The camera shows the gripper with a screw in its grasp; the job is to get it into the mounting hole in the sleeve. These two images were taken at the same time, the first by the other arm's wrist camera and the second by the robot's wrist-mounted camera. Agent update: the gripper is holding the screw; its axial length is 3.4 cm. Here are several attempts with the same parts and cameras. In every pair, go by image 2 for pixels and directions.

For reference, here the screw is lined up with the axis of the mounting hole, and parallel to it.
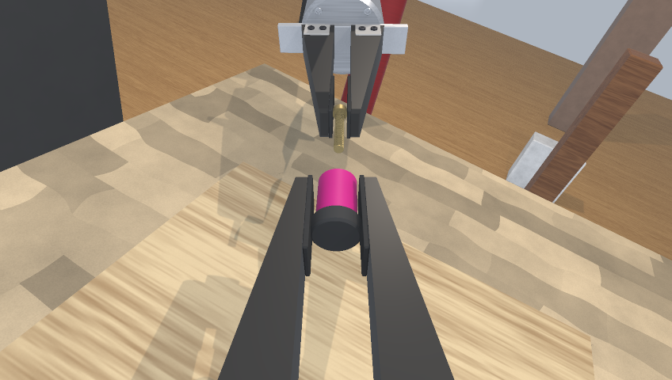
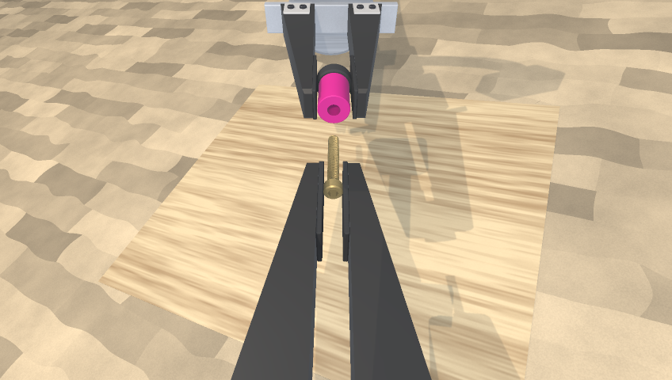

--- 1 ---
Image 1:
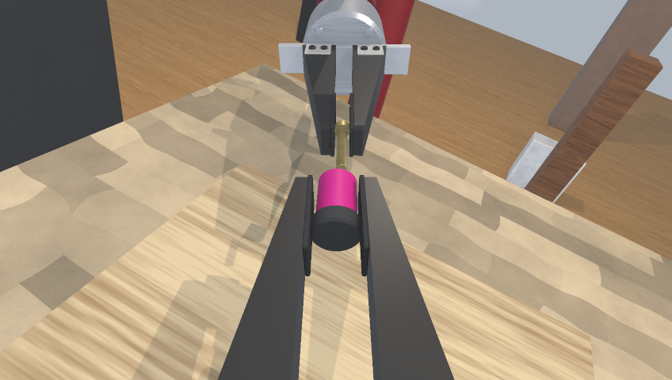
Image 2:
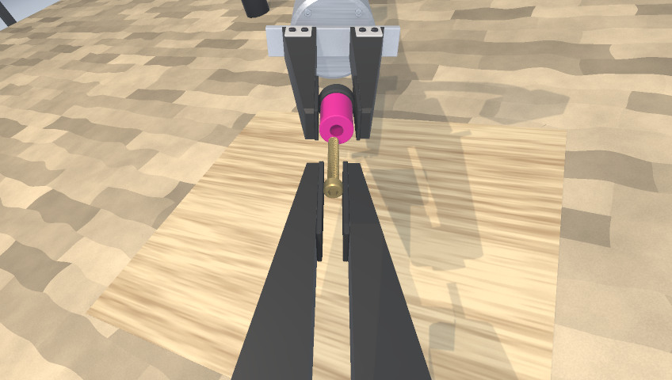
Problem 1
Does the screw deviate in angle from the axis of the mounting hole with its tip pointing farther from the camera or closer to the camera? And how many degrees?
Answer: 2° closer

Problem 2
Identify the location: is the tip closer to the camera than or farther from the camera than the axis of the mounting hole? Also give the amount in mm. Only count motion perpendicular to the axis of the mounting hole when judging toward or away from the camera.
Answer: 0.2 mm closer

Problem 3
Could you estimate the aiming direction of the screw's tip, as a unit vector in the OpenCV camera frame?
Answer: [0.00, -0.69, 0.73]

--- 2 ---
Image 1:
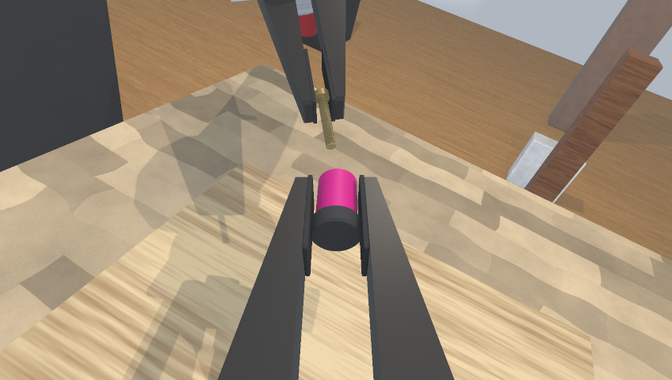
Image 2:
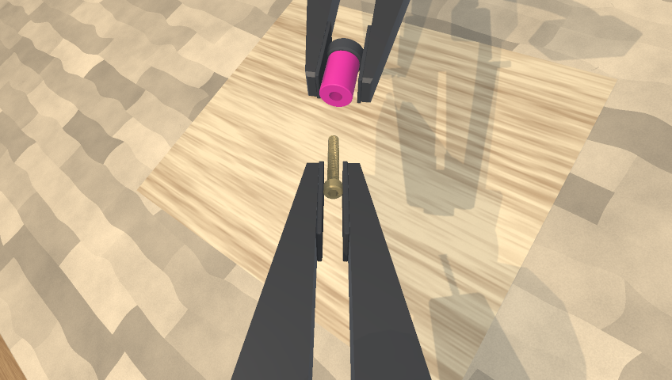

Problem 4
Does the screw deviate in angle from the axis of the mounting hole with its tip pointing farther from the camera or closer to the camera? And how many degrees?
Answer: 19° farther

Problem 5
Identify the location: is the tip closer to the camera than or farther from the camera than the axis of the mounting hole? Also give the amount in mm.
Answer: 0.7 mm closer

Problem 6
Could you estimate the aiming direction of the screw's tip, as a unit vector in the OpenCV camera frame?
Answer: [0.00, -0.72, 0.70]
